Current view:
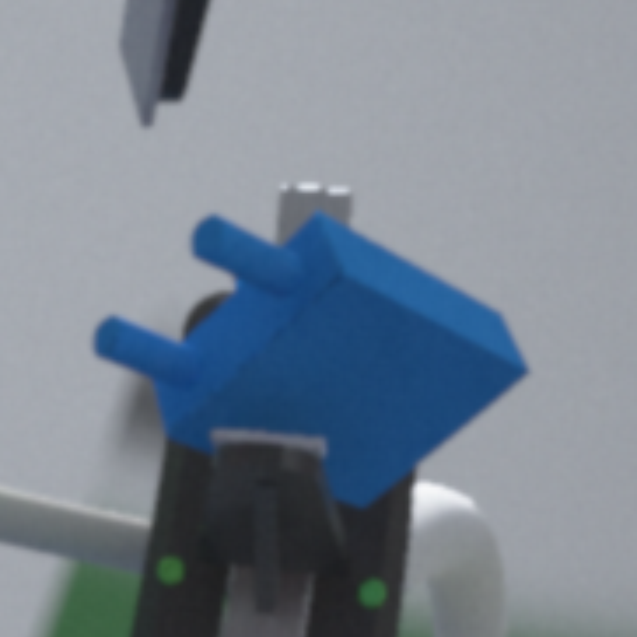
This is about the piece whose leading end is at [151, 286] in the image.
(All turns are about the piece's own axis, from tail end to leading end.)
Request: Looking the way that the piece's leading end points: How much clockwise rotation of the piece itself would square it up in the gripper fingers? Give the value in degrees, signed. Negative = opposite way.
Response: -29
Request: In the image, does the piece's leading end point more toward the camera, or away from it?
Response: toward
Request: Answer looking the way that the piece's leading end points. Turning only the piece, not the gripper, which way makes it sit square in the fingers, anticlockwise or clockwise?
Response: anticlockwise
